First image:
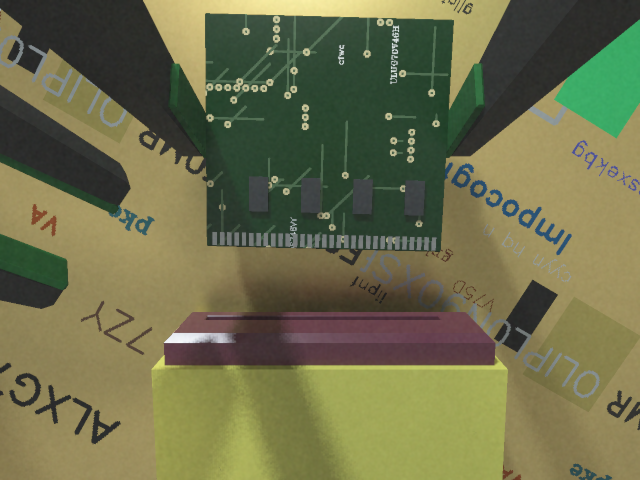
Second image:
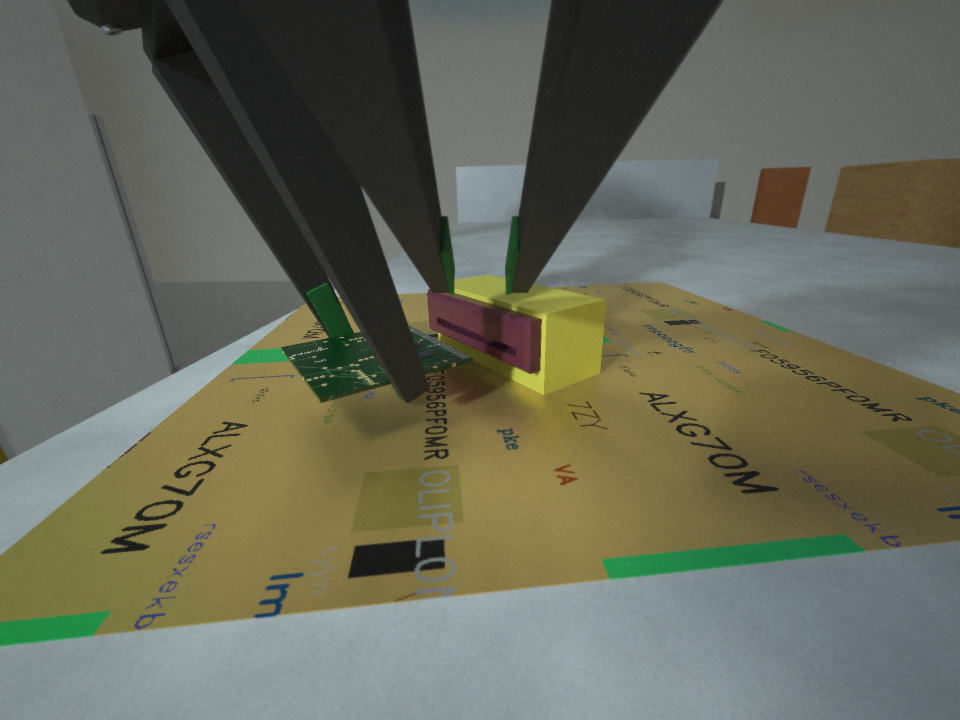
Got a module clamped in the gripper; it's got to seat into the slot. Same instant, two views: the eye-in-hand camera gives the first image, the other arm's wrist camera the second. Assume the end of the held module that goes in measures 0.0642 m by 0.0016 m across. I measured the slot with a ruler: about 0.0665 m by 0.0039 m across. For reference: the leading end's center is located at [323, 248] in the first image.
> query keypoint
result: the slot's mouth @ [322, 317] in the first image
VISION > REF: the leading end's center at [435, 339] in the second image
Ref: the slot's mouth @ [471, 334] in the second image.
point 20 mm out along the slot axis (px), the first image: [322, 248]
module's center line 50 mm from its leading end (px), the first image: [328, 60]
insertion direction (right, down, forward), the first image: [0.00, 0.99, 0.14]
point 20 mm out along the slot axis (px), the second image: [436, 343]
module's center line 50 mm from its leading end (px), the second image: [325, 364]
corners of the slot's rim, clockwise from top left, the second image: [436, 317], [515, 348], [515, 357], [437, 324]
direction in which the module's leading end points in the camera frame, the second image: [0.82, -0.22, 0.52]
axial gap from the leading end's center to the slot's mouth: 20.3 mm
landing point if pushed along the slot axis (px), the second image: [470, 331]
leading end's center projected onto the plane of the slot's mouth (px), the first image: [323, 319]
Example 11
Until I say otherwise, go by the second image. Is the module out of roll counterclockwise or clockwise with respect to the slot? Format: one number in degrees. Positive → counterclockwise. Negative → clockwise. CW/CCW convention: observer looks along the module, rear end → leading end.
0.0
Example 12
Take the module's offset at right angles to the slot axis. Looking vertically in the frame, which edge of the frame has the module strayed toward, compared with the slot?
The top edge
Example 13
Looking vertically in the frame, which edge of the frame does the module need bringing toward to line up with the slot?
The bottom edge
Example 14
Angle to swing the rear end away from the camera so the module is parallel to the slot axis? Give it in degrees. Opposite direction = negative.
-1.3
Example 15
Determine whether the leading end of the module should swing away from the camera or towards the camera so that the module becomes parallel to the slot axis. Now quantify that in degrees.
away, 1.3°
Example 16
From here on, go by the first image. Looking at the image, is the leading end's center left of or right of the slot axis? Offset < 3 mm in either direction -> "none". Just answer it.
none
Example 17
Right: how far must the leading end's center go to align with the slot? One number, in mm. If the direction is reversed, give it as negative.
-0.3
